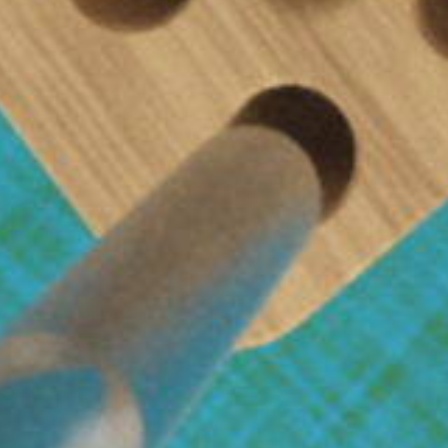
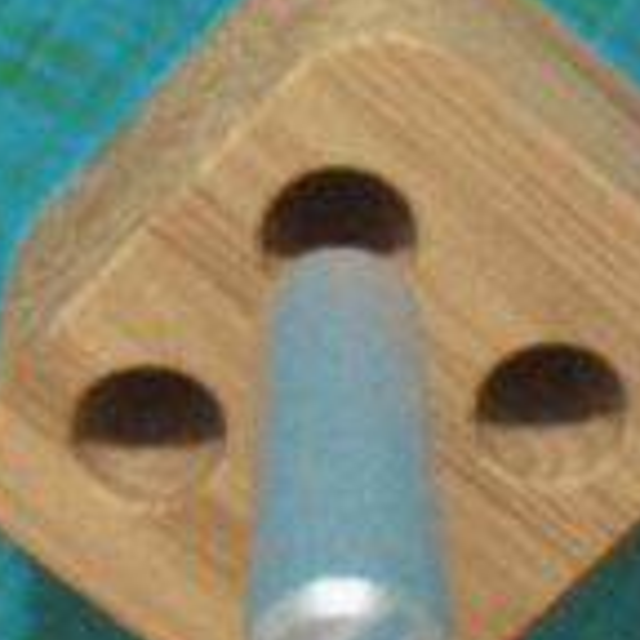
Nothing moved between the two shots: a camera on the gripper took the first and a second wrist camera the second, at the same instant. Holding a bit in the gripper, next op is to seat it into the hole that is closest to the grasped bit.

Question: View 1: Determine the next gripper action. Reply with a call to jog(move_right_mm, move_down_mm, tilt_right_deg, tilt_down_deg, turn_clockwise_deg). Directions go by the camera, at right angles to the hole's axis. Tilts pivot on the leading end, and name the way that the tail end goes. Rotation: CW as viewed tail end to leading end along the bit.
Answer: jog(-0.1, 0.0, 0, 0, 0)
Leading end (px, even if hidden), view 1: (250,198)
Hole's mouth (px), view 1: (286,156)
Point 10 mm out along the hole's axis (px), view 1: (259,187)
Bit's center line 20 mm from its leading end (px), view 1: (182,276)
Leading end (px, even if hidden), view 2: (339,317)
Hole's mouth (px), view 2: (339,244)
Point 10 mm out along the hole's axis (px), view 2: (339,297)
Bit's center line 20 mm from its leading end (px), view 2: (341,441)
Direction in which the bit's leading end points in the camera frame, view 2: [-0.04, -0.36, 0.93]
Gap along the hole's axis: 13 mm
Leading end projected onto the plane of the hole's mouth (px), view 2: (338,245)
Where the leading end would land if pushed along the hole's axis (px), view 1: (287,156)
